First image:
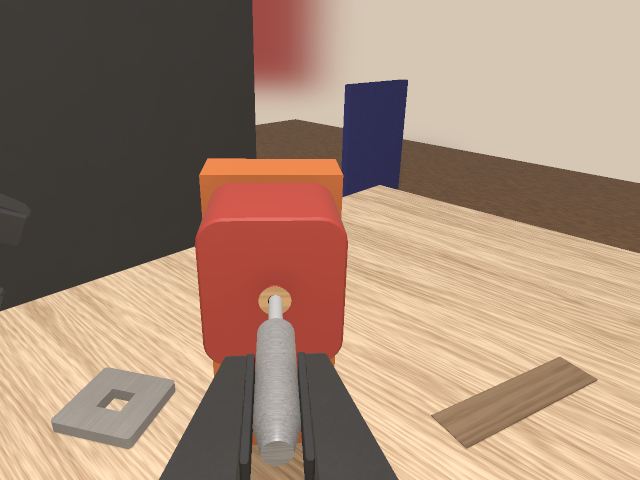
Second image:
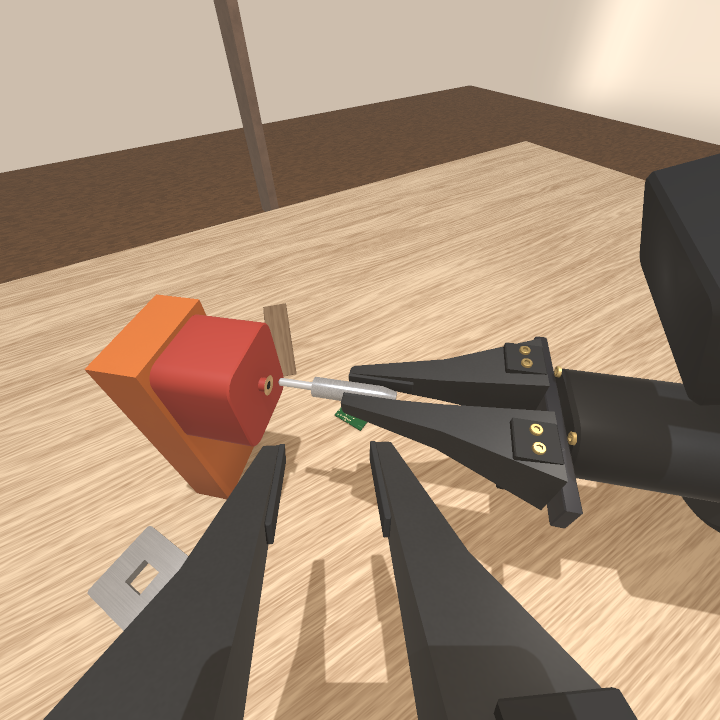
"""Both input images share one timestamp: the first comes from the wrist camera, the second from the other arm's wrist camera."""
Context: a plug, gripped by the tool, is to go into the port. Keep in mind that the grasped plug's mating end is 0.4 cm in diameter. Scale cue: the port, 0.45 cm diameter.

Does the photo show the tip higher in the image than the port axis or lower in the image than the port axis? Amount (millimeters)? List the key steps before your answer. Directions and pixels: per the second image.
Tip at [279, 381], port at [268, 385]
Gap along the axis ≈ 6.8 mm
Pushed straight in, it lands at [266, 379]
Its miss has a component of 5.3 px up in the image
Scale that way ≈ 1.99 px/mm
Offset = 5.3 / 1.99 = 2.7 mm
=> higher, 2.7 mm

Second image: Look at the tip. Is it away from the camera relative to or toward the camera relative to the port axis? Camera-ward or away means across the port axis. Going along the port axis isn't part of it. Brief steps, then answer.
The second image: tip at [279, 381], port at [268, 385]
The first image: tip at [275, 299], port at [274, 301]
Let g be the gap along the axis, d the offset away from the second image's camera, and s the offset downward in the second image
s ≈ -2.7 mm
In the second image it looks 4.9 mm out along the axis: 0.92 g + 0.39 d = 4.9
In the first image it looks 0.2 mm across the axis (right is positive): 0.59 d - 0.81 s = 0.2
Solving: g = 6.8 mm, d = -3.4 mm
=> toward
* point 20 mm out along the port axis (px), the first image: [275, 337]
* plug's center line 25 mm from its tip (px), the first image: [276, 349]
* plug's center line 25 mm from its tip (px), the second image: [328, 388]
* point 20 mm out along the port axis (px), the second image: [306, 390]
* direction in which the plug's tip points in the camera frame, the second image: [-0.98, -0.13, 0.16]
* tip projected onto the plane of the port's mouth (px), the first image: [275, 288]

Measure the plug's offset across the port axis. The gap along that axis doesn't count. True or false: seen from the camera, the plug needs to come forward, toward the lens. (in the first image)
False
